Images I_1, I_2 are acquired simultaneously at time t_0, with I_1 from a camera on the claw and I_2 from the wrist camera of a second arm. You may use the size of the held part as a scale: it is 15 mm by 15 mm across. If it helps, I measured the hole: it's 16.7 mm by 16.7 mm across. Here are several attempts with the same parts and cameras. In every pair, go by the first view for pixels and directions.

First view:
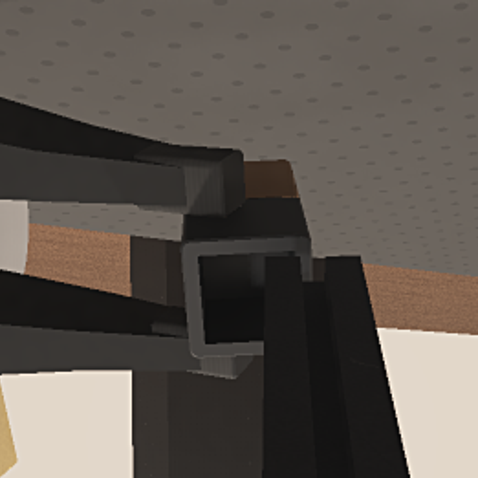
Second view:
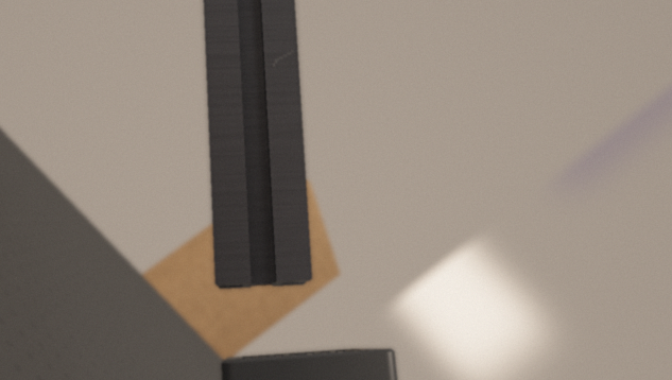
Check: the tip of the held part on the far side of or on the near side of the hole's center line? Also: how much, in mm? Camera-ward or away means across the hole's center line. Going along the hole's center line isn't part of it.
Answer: Near side, 3 mm
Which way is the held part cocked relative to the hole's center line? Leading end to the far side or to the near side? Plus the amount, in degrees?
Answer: Near side, 0.2 degrees
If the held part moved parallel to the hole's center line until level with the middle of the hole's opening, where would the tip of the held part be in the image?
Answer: [305, 273]

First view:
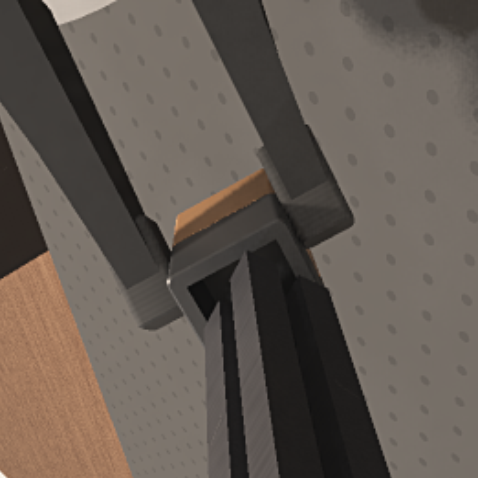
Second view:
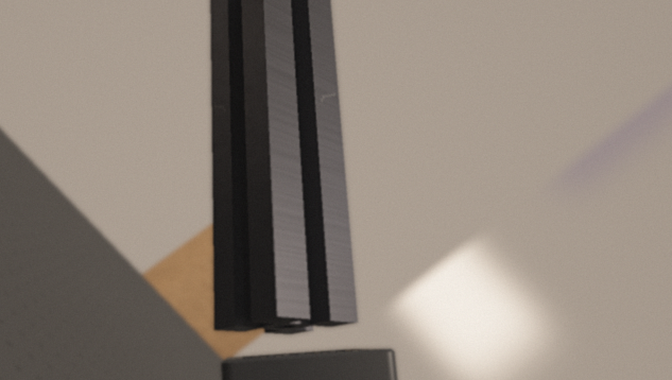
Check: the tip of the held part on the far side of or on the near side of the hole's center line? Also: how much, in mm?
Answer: Near side, 1 mm
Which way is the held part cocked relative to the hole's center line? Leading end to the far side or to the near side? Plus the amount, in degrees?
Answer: Near side, 5.7 degrees
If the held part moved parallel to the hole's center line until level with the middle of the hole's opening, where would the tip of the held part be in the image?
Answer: [264, 301]

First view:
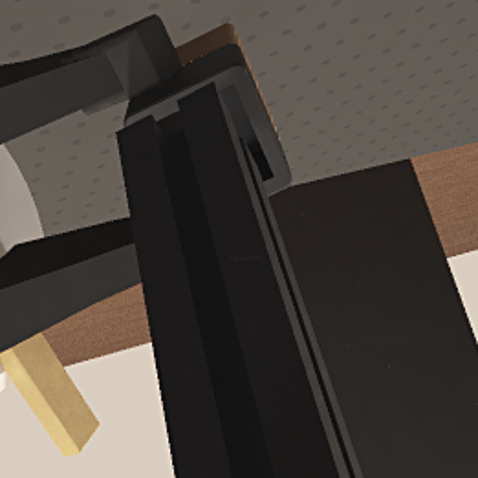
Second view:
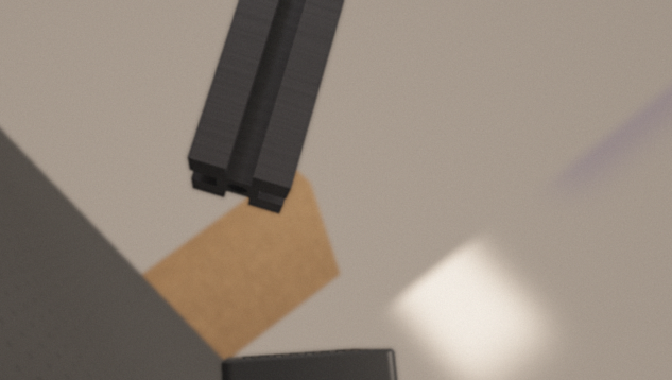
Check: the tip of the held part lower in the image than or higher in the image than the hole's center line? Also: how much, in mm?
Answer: Higher, 7 mm
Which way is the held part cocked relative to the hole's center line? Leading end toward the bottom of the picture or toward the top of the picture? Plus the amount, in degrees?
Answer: Up, 17.8 degrees
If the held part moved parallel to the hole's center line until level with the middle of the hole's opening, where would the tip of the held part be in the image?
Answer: [189, 110]

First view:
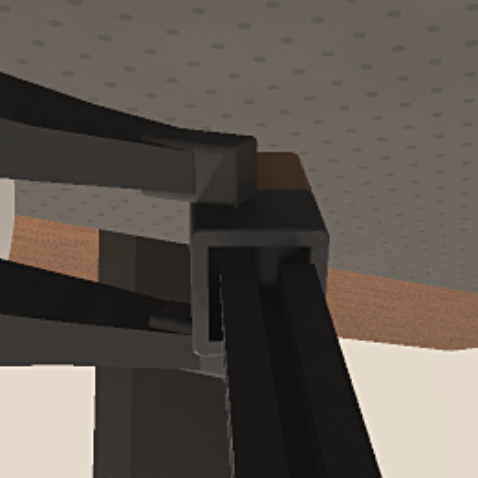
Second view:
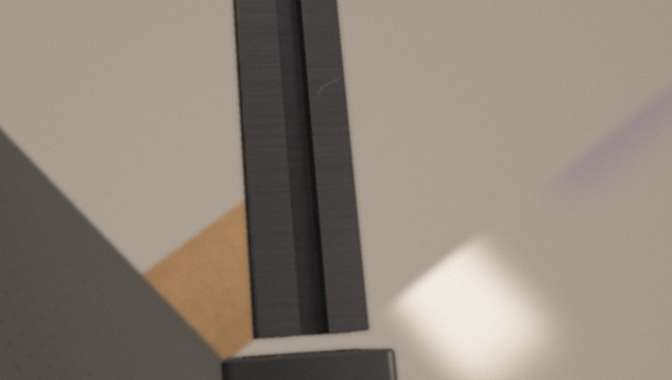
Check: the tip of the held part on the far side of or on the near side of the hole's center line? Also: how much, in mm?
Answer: Far side, 2 mm
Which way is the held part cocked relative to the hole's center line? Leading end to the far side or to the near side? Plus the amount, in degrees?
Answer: 0.0 degrees
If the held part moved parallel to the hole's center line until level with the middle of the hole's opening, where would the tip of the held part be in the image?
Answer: [266, 302]
